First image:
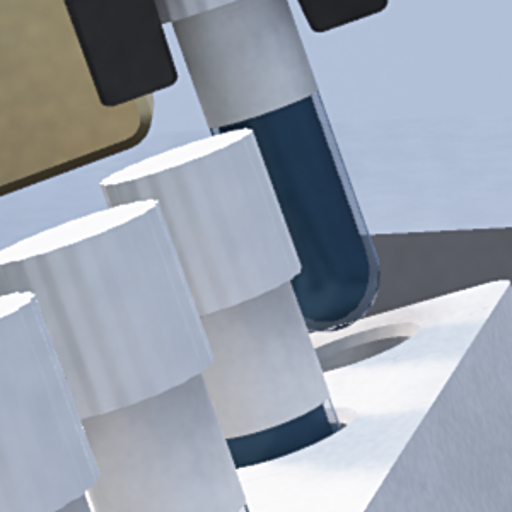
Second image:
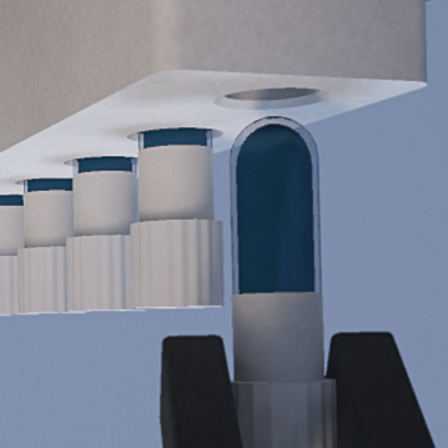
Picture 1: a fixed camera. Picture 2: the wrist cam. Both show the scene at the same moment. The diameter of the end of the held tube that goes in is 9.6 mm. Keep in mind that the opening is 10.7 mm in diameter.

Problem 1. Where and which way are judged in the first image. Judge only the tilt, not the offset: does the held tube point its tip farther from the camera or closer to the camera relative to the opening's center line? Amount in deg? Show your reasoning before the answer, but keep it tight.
Tip at (341, 327)
20 mm back along its center line: (260, 100)
If it were straight, that would be at (259, 101)
The difference has a component of 0.1 px farther from the camera
At about 1.1 px/mm, that's 0.1 / 1.1 = 0.1 mm
Its back end leans asin(0.1 / 20) = 0° that way
=> 0°
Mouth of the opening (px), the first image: (348, 350)
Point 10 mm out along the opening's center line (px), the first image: (307, 237)
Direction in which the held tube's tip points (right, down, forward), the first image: [0.34, 0.94, 0.02]
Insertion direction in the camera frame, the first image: [0.34, 0.94, 0.03]
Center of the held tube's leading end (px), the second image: (272, 117)
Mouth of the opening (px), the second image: (271, 99)
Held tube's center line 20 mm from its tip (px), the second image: (276, 299)
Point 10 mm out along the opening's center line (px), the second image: (273, 190)
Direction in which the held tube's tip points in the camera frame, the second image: [-0.02, -1.00, 0.01]
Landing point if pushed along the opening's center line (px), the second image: (272, 99)
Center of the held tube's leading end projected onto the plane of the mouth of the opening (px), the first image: (349, 349)
